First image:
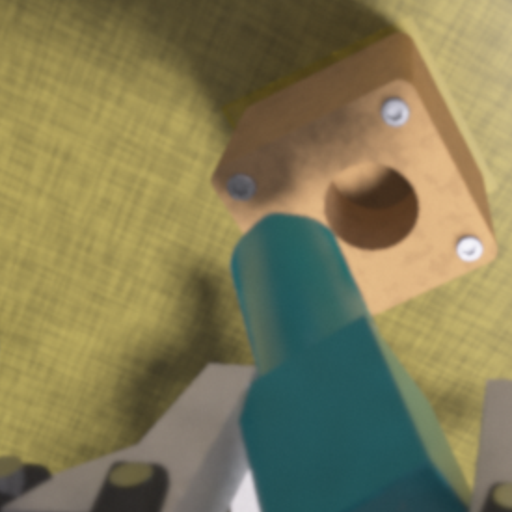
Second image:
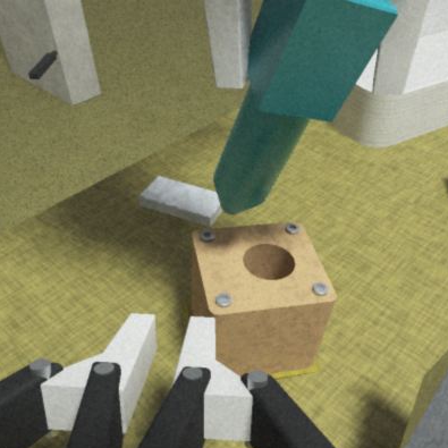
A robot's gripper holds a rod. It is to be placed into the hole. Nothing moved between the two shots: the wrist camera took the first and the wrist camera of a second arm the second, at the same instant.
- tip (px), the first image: [274, 229]
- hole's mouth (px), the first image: [371, 208]
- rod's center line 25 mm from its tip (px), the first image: [301, 302]
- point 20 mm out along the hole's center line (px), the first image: [368, 248]
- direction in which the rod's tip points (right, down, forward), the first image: [-0.36, -0.55, 0.75]
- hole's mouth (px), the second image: [269, 261]
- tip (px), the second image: [230, 206]
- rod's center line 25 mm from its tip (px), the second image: [254, 156]
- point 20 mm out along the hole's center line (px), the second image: [276, 220]
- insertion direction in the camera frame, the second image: [-0.07, 0.70, 0.71]
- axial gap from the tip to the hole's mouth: 19 mm
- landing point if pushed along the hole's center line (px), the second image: [227, 245]
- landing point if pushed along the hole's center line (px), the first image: [285, 192]
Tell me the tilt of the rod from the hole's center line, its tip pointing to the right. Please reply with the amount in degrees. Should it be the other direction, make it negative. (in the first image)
-18
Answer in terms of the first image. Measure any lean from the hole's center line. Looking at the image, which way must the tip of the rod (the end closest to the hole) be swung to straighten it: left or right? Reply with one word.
right
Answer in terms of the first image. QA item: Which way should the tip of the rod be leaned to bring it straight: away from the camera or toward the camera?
The tip should be leaned 3° away from the camera.
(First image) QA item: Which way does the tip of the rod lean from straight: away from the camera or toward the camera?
The tip leans 3° toward the camera.
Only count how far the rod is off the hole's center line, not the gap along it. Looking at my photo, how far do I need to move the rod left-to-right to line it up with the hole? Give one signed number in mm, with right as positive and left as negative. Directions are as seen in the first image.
+18 mm
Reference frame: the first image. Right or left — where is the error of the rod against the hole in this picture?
Left
